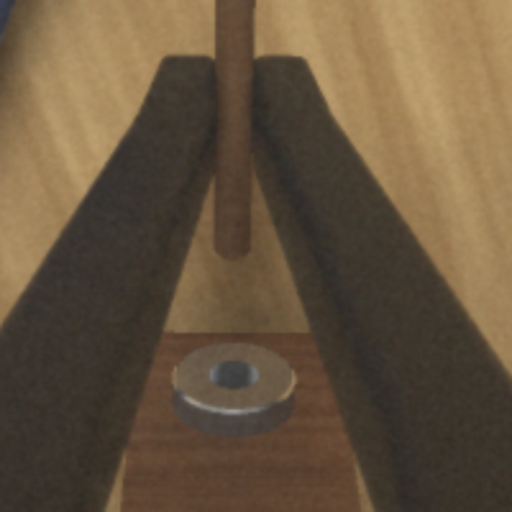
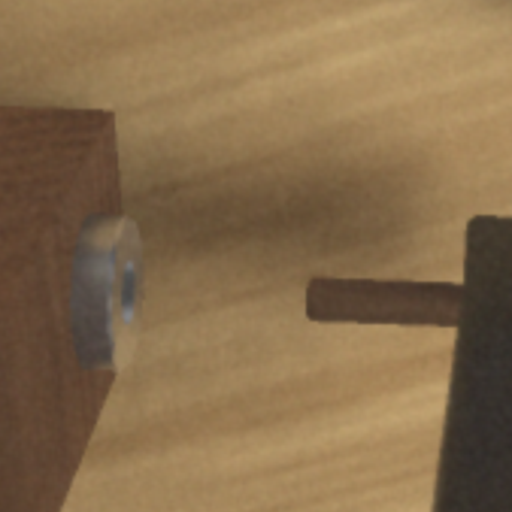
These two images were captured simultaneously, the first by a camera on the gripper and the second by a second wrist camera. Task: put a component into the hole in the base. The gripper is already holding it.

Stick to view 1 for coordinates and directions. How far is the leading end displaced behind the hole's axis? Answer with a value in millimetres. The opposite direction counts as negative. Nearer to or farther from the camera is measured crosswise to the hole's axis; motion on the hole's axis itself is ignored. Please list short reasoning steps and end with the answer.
View 1: leading end at (232, 252), hole at (233, 374)
View 2: leading end at (307, 299), hole at (128, 292)
Let g be the gap along the axis, d the offset away from view 1's camera, and s the offset to the right in view 1
s ≈ -0.4 mm
In view 1 it looks 15.6 mm out along the axis: 0.83 g + 0.56 d = 15.6
In view 2 it looks 18.7 mm out along the axis: 0.98 g + 0.18 d + 0.1 s = 18.7
Solving: g = 19.2 mm, d = -0.7 mm
So: -0.7
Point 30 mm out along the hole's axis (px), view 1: (236, 175)
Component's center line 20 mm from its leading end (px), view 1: (234, 110)
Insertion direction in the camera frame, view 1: [-0.01, 0.91, 0.41]
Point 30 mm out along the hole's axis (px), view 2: (407, 302)
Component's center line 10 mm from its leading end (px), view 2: (401, 302)
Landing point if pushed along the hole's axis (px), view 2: (126, 292)
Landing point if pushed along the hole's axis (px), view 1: (230, 377)
